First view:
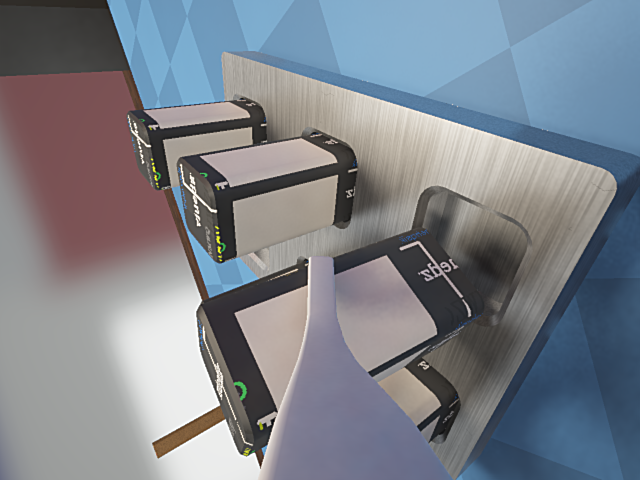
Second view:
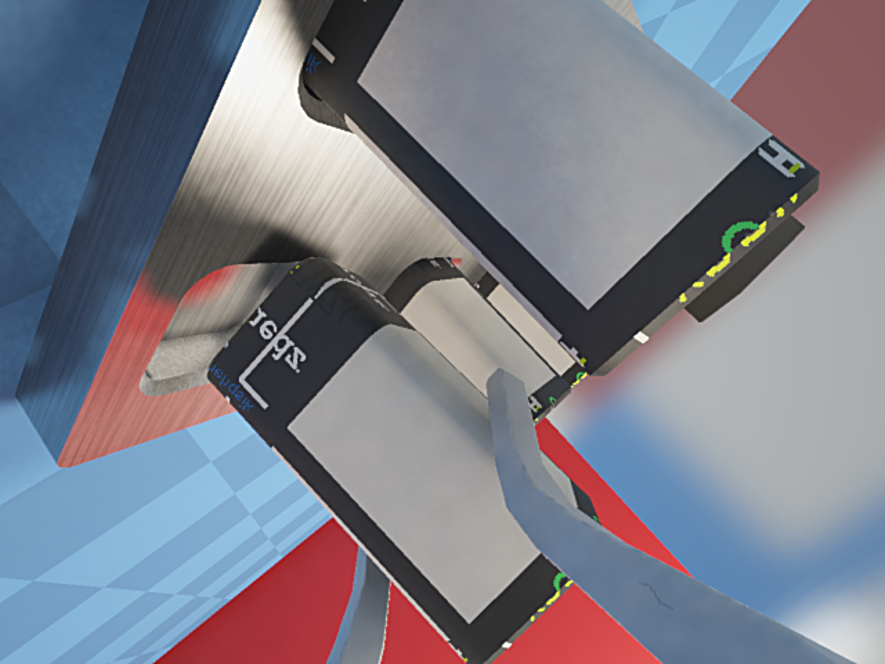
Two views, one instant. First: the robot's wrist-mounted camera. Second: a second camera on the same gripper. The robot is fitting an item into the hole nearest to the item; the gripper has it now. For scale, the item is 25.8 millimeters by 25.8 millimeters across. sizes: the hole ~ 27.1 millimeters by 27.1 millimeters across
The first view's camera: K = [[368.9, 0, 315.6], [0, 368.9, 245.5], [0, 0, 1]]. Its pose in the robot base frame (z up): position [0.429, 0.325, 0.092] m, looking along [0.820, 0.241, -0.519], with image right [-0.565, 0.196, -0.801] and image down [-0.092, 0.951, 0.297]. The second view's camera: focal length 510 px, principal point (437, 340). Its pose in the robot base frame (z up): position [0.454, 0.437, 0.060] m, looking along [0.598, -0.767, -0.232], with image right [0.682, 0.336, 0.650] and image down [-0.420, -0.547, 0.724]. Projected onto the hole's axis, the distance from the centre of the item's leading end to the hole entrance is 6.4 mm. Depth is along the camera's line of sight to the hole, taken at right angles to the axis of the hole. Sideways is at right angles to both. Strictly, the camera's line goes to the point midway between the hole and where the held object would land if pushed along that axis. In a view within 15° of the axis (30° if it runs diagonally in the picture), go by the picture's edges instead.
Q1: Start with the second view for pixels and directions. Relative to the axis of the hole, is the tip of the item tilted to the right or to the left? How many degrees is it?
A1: left, 5°
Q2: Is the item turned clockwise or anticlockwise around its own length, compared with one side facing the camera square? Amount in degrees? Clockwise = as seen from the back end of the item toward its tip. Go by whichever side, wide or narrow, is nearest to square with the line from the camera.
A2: anticlockwise, 16°
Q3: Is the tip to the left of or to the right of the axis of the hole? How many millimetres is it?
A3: right, 7 mm
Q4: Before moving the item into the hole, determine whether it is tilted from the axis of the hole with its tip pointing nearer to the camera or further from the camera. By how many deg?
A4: nearer, 3°
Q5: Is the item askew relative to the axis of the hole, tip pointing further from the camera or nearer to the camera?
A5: nearer
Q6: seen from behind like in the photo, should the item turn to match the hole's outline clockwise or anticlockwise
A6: anticlockwise
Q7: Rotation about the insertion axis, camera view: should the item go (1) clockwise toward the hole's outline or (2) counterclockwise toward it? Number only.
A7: 2
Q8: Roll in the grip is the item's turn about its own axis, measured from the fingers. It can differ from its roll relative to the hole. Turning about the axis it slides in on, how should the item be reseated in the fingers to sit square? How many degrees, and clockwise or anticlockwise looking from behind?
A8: 21 degrees anticlockwise
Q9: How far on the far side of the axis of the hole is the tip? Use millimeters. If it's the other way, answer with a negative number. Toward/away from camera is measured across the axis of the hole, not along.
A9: -5
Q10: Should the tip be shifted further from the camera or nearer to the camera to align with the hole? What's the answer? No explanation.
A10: further
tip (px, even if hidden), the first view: (430, 287)
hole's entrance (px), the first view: (458, 256)
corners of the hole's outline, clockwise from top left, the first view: (427, 187), (529, 235), (489, 326), (407, 270)
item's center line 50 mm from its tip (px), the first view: (251, 370)
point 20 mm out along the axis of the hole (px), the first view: (404, 283)
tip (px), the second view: (290, 321)
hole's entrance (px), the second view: (243, 327)
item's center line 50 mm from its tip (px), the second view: (506, 542)
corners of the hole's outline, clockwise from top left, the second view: (205, 275), (331, 268), (268, 362), (143, 394)
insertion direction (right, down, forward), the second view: [-0.65, -0.72, 0.23]
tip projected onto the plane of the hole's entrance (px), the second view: (268, 294)
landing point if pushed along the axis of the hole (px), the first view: (446, 278)
